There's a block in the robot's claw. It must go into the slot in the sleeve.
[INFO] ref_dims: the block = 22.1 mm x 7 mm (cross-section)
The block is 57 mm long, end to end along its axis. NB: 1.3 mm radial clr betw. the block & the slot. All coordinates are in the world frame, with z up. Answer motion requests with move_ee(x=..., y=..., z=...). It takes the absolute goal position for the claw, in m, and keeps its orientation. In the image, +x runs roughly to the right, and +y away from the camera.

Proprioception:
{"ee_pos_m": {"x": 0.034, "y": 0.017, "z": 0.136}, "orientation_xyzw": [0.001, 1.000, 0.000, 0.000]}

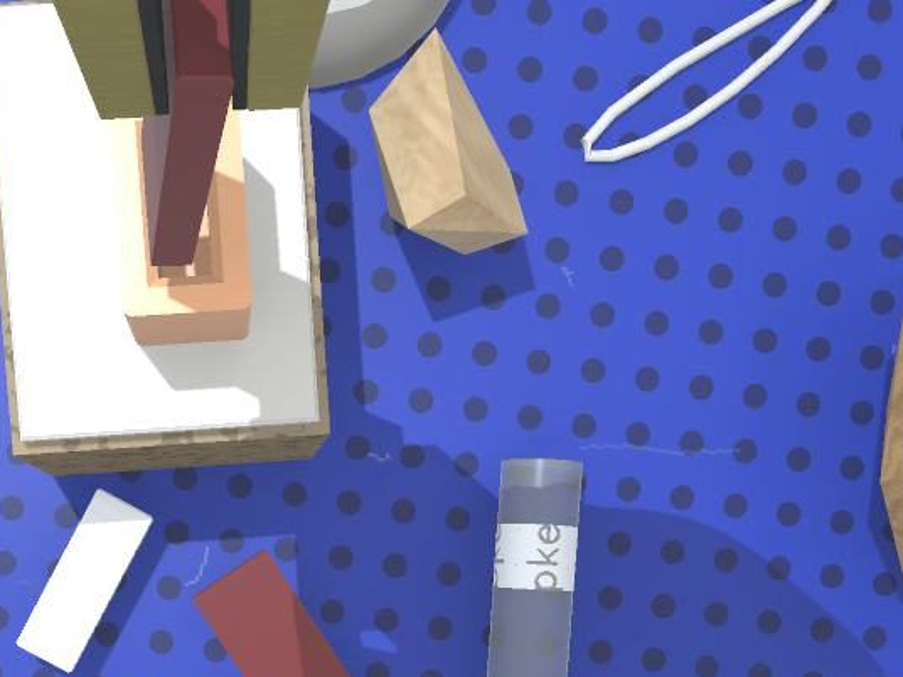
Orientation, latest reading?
[0.001, 1.000, 0.000, 0.000]
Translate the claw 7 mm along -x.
move_ee(x=0.027, y=0.017, z=0.136)
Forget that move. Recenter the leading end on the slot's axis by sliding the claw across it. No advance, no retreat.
move_ee(x=0.036, y=0.019, z=0.136)
